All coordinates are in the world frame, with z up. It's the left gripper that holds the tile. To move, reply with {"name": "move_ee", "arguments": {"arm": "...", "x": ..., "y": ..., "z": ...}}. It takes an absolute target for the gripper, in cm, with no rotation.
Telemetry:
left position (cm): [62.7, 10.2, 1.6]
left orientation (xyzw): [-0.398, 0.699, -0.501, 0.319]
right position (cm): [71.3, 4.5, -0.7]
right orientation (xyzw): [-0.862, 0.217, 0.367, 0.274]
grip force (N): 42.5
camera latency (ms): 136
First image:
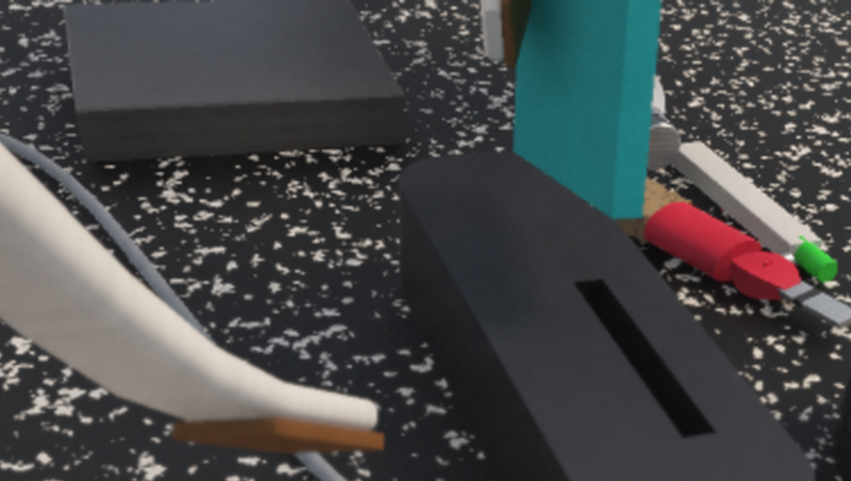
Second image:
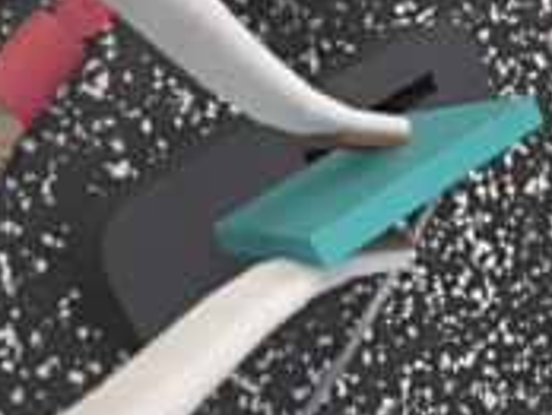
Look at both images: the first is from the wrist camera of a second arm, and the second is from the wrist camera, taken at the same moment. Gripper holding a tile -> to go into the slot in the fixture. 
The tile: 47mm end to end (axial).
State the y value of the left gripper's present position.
10.2 cm
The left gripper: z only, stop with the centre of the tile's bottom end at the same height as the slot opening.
{"name": "move_ee", "arguments": {"arm": "left", "x": 62.7, "y": 10.2, "z": 0.2}}
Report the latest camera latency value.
136 ms
